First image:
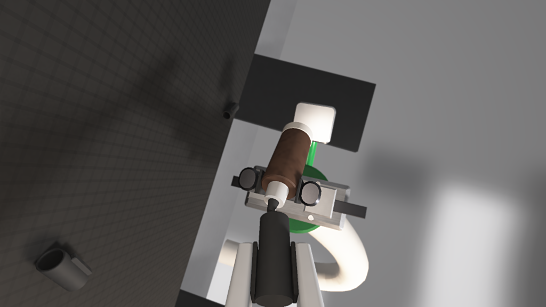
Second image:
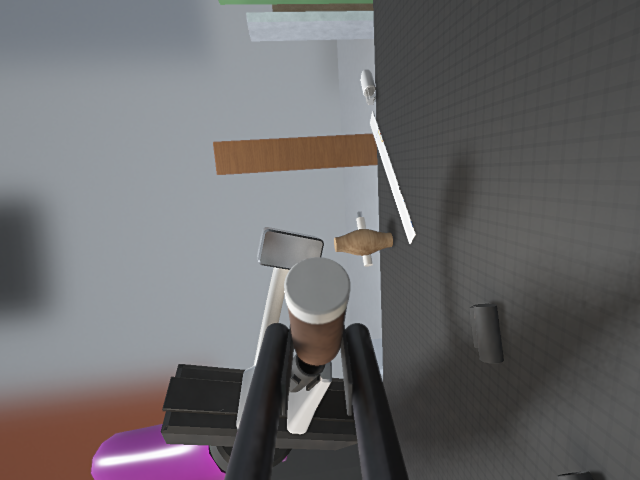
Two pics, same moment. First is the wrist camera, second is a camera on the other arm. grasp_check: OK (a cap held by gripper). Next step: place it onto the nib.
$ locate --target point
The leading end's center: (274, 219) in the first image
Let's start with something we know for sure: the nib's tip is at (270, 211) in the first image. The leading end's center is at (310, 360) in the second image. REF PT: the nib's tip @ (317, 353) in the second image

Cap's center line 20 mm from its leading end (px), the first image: (274, 265)
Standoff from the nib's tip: 1.9 mm
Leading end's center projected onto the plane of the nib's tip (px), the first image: (275, 215)
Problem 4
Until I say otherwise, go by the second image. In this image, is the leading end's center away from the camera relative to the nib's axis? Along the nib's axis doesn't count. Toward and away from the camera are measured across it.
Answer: No
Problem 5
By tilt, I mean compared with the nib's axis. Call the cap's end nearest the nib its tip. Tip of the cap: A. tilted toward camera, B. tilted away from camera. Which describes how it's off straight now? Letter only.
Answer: A
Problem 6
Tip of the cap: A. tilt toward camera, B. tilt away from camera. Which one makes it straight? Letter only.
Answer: B
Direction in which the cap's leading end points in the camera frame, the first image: [0.01, -0.66, 0.75]
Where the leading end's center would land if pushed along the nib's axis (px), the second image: (310, 359)
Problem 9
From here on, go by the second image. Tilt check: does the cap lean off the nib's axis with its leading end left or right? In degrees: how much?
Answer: 16.2° right
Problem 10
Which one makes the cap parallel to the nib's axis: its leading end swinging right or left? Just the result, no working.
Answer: Left
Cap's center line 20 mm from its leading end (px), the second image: (299, 372)
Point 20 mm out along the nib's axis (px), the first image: (254, 255)
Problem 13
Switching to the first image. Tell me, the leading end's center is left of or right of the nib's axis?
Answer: Right
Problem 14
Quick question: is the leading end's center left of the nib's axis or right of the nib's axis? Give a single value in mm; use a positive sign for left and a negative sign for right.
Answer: -2.9
